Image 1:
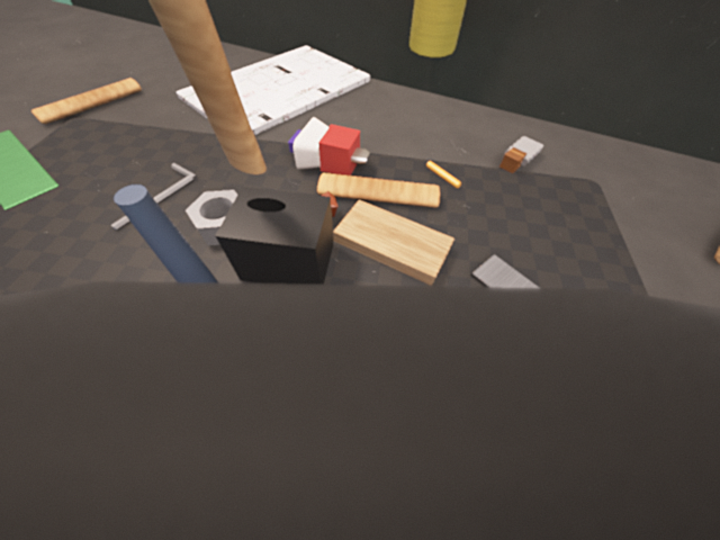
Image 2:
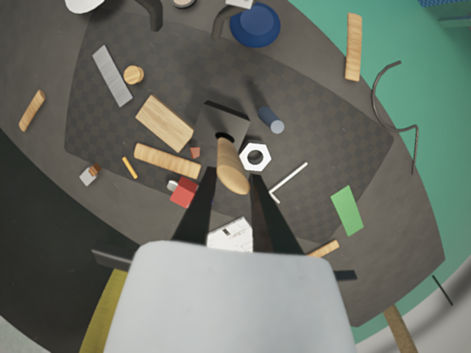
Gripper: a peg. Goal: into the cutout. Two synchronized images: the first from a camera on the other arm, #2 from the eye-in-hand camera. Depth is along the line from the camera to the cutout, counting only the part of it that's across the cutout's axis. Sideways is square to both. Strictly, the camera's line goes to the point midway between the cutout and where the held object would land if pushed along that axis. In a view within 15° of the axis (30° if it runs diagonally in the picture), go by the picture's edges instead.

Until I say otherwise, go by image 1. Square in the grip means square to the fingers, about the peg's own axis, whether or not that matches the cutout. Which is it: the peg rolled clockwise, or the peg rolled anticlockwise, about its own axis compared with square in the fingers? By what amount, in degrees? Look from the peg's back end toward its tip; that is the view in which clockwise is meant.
31.9° clockwise

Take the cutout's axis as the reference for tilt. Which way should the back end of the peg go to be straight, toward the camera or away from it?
Away from the camera, by 6.0°.

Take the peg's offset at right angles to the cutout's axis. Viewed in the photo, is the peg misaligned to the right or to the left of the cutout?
Left

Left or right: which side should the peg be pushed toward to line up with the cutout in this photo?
right

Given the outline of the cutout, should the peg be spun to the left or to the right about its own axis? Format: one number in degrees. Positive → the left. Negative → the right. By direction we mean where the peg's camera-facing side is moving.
-20.9

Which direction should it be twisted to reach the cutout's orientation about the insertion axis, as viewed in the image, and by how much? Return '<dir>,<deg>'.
counterclockwise,20.9
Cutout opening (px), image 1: [266, 204]
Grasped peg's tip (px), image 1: [247, 165]
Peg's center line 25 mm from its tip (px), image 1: [230, 125]
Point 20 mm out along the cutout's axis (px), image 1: [258, 179]
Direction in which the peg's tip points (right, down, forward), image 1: [0.00, 0.46, 0.89]
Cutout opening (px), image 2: [224, 137]
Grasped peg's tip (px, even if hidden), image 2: [227, 146]
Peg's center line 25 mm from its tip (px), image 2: [228, 151]
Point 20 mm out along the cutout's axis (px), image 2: [224, 142]
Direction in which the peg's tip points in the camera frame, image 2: [-0.07, -0.33, 0.94]
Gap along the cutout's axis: 29 mm
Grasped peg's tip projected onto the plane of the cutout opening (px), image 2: [227, 138]
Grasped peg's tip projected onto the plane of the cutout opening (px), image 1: [260, 204]
